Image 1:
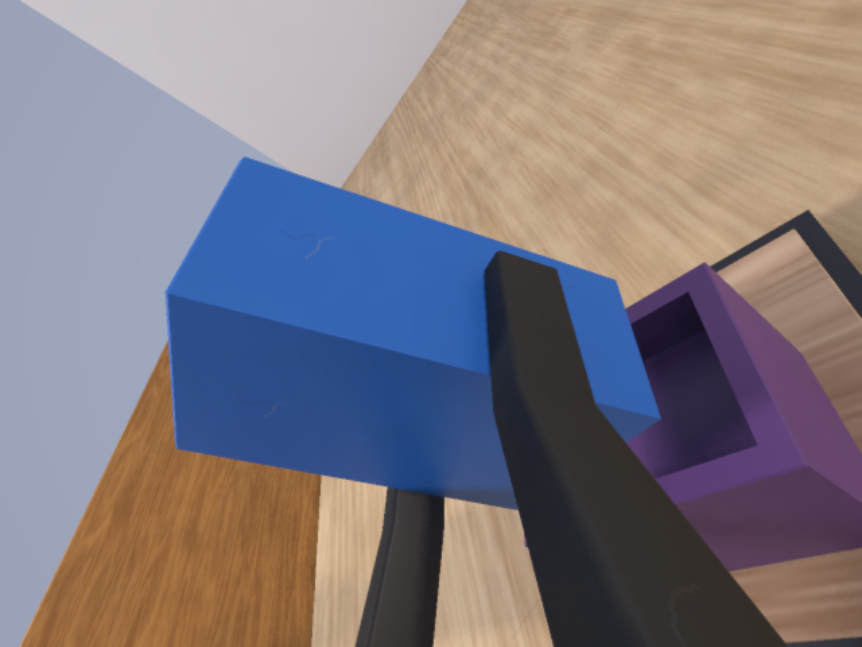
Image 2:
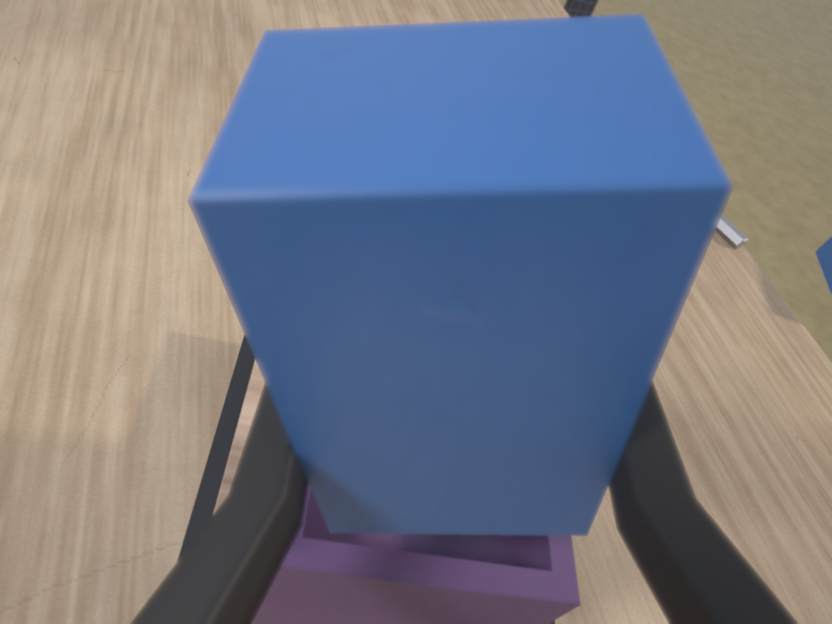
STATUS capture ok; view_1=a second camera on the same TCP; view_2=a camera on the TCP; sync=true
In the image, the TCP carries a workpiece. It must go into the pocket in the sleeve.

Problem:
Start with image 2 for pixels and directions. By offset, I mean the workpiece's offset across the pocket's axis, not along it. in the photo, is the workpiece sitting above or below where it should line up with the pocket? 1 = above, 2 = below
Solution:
2
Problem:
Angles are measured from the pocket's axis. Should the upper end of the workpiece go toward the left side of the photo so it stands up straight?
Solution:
No
